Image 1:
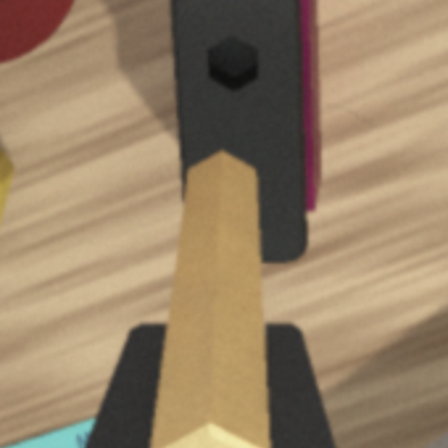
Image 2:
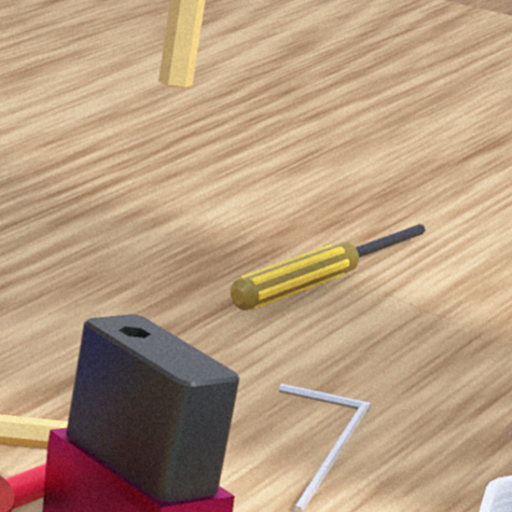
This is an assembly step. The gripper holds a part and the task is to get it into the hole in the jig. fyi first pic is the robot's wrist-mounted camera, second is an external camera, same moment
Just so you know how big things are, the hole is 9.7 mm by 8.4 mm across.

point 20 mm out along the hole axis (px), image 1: (230, 92)
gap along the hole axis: 71.8 mm
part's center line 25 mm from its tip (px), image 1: (220, 247)
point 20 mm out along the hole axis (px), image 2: (146, 265)
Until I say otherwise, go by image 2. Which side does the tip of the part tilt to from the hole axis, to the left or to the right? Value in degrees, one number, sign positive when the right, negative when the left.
+1
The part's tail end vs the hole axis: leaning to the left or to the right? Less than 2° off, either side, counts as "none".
none
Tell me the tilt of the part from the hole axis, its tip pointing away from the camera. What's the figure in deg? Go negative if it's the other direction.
-3
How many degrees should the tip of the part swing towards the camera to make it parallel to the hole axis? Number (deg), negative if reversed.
-3
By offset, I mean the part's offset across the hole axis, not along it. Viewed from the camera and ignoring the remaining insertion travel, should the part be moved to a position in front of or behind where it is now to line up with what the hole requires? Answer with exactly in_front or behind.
in_front
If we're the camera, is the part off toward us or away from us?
away from us
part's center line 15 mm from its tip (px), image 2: (183, 30)
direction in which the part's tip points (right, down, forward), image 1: [-0.09, -0.33, 0.94]
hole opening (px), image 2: (134, 332)
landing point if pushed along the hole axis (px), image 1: (233, 57)
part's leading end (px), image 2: (174, 84)
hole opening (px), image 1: (233, 63)
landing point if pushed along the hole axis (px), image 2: (132, 330)
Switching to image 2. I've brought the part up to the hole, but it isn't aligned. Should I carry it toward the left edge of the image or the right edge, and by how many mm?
The right edge, 0.7 mm
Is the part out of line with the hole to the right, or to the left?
left
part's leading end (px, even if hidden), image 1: (222, 187)
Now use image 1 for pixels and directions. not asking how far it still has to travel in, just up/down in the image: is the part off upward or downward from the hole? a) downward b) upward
b
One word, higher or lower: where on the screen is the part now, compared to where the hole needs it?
higher
